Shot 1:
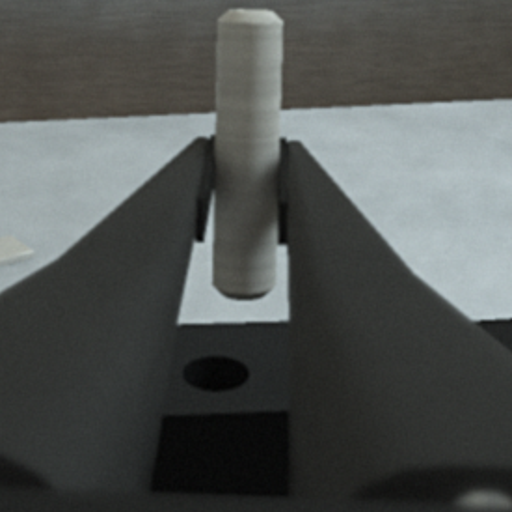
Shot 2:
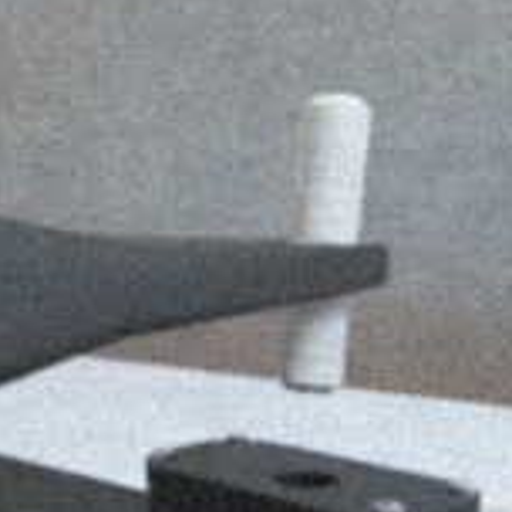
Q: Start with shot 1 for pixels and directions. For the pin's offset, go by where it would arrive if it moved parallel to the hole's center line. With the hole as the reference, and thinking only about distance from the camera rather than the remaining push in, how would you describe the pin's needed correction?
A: Further from the camera

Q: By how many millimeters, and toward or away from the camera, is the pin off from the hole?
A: 3.7 mm toward the camera.

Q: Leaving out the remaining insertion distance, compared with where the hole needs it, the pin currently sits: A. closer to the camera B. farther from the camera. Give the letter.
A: A

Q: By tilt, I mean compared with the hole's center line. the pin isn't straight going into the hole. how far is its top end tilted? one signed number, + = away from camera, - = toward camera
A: +8°

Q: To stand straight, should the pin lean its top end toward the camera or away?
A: toward

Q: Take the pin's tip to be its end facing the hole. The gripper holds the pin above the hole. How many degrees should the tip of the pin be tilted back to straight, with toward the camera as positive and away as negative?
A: -8°

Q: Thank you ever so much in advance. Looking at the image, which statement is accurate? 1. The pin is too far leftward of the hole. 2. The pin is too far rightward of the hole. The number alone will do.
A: 2

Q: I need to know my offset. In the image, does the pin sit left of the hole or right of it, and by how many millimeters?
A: Right of it, 4.4 mm

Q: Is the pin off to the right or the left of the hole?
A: It's off to the right.
